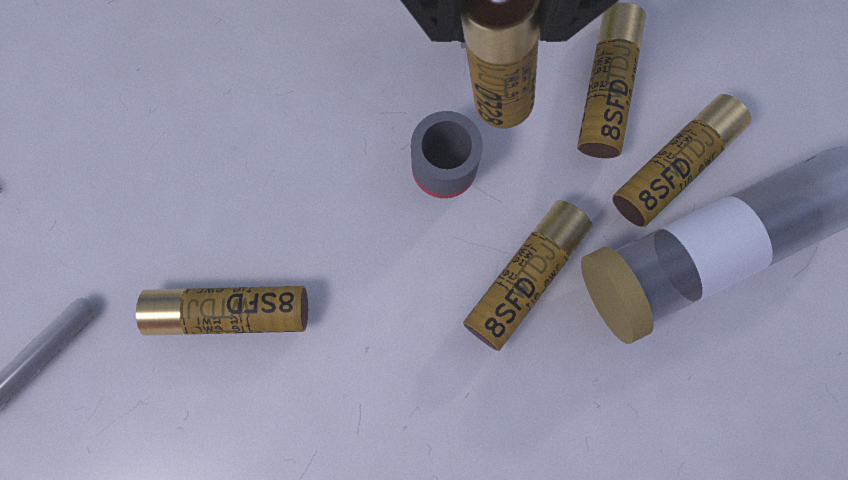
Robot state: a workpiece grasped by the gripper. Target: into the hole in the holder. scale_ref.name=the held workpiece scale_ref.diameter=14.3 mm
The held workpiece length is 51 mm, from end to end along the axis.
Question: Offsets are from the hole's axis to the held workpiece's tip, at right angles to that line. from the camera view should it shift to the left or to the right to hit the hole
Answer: to the left
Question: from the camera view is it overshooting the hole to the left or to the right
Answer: to the right
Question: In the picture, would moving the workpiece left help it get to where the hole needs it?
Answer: Yes
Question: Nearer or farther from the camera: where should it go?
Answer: farther
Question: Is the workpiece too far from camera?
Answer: No
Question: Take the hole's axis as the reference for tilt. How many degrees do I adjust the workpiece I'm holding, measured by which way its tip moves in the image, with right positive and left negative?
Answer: -7°
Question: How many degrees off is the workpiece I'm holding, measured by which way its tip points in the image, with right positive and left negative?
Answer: 7°
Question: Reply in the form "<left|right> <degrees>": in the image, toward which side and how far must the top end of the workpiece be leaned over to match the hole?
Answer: right 7
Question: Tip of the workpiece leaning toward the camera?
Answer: No
